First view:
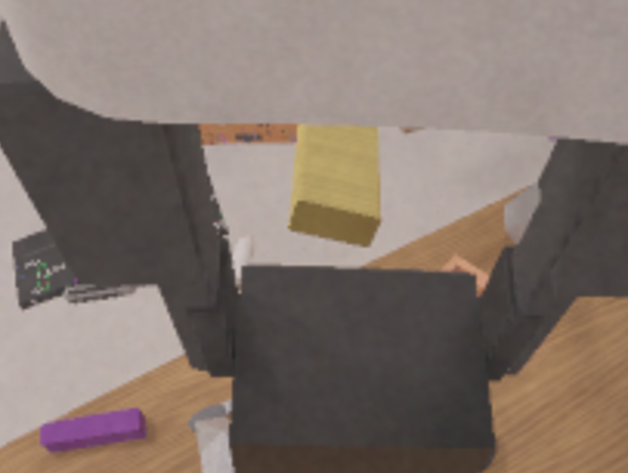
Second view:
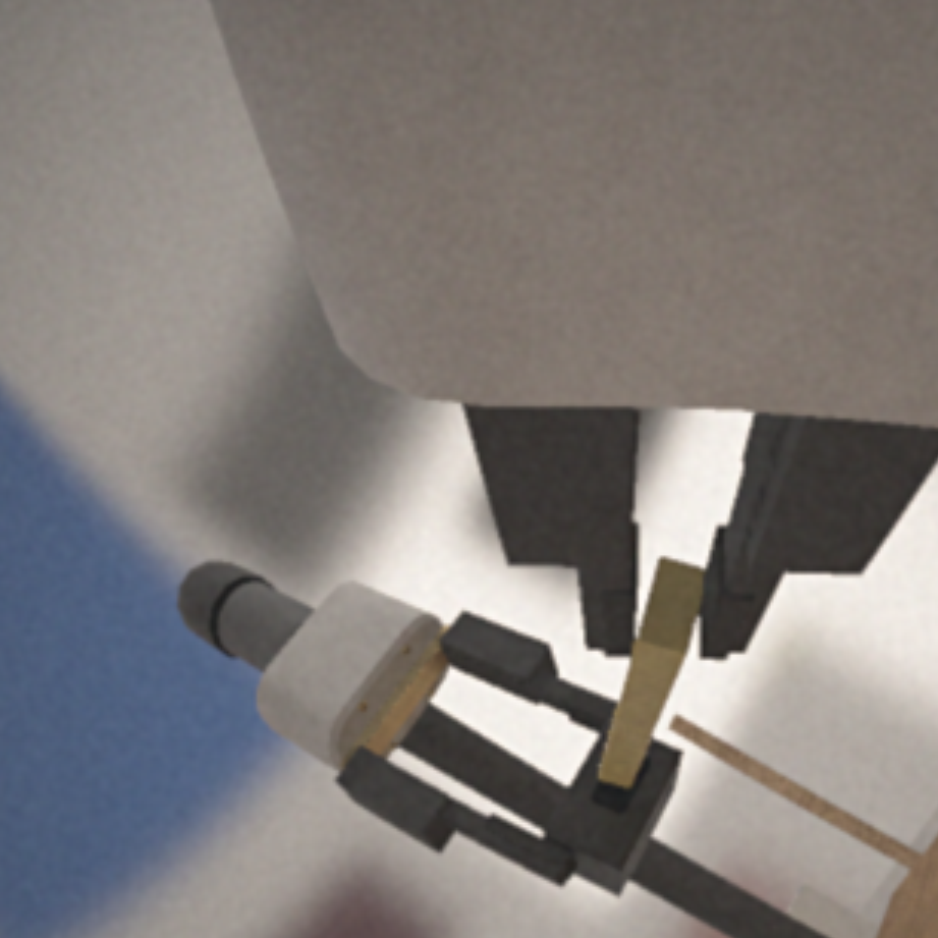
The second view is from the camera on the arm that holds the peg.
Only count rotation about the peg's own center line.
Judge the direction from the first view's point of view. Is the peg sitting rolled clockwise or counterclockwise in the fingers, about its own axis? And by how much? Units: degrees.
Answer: counterclockwise, 13 deg
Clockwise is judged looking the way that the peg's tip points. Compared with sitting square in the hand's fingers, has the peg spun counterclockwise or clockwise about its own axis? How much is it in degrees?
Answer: clockwise, 13 deg
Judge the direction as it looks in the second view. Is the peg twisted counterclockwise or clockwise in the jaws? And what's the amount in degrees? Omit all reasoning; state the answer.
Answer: clockwise, 13 deg
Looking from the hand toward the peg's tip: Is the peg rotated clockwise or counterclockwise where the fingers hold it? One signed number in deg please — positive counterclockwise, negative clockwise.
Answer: -13
